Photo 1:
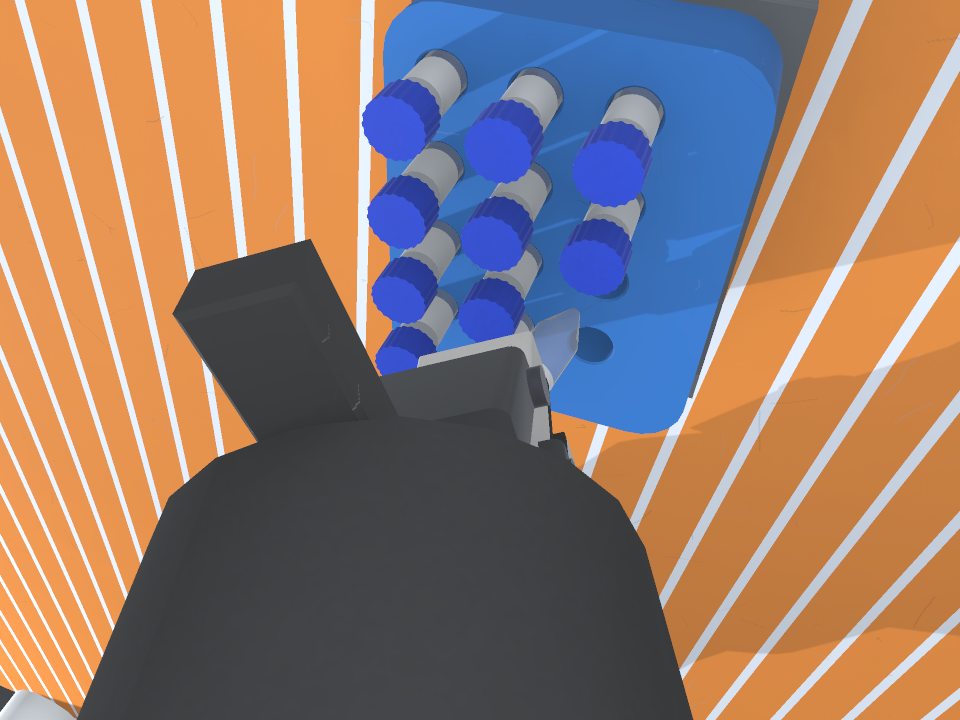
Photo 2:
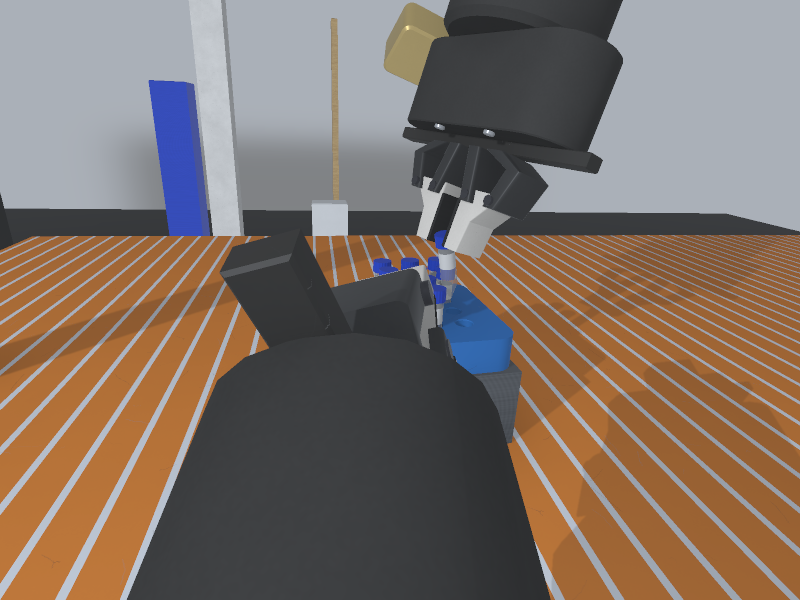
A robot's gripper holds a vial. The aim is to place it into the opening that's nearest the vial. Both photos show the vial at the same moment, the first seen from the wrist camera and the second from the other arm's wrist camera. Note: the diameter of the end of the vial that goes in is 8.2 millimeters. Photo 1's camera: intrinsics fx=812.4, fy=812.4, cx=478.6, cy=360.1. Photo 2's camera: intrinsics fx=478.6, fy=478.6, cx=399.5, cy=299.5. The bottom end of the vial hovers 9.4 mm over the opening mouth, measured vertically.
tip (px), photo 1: x=574, y=312
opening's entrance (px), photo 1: x=603, y=280
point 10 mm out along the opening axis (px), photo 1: x=590, y=313
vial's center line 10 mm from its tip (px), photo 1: x=549, y=348
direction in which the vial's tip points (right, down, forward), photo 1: [0.50, -0.64, 0.58]
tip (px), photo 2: x=450, y=295
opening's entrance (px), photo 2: x=453, y=310
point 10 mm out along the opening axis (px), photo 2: x=454, y=293
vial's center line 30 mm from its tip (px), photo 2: x=445, y=242
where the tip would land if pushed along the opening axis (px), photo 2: x=449, y=312
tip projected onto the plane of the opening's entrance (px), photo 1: x=587, y=282

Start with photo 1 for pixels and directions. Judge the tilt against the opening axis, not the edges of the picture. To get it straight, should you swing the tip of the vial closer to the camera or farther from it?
farther

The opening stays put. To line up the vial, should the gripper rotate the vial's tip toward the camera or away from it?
Rotate the tip 7° away from the camera.

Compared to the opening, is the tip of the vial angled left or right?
Right.

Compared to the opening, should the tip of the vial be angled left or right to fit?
Left.

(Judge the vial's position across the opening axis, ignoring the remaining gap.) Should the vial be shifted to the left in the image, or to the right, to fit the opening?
It should be shifted to the right.

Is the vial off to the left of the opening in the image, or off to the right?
It's off to the left.

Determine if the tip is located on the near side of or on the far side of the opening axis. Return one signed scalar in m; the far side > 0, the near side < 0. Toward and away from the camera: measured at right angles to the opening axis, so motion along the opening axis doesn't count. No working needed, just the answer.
+0.0017

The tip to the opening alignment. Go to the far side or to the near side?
near side
